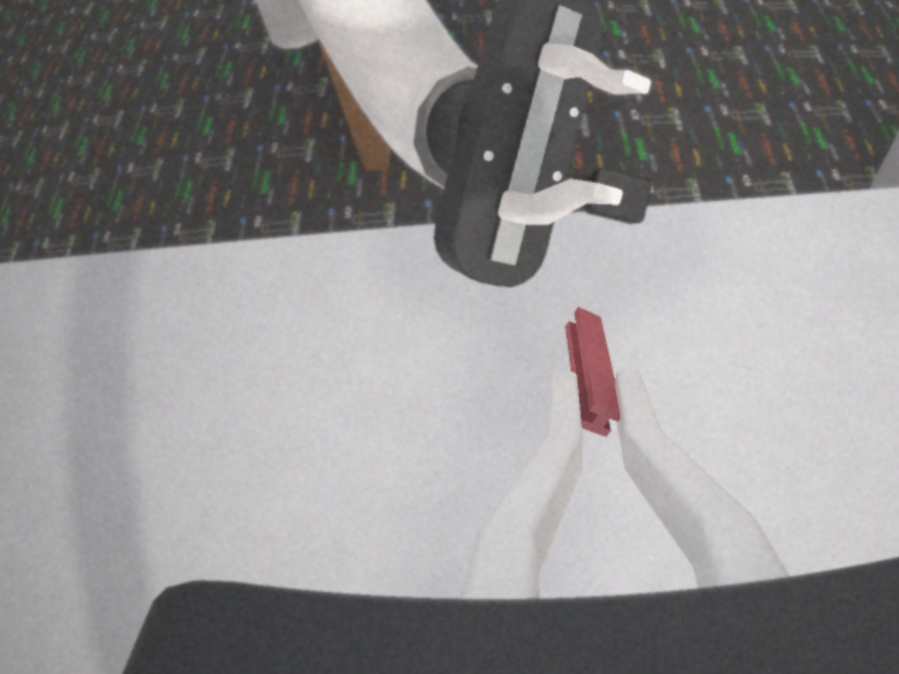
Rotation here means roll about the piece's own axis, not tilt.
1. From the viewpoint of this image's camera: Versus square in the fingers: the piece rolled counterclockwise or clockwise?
Clockwise
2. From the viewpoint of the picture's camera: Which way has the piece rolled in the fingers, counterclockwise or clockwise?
Clockwise
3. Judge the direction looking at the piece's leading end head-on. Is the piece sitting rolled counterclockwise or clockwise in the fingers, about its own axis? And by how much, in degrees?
29° counterclockwise
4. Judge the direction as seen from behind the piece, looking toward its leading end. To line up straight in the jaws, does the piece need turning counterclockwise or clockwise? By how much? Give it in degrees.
29° counterclockwise
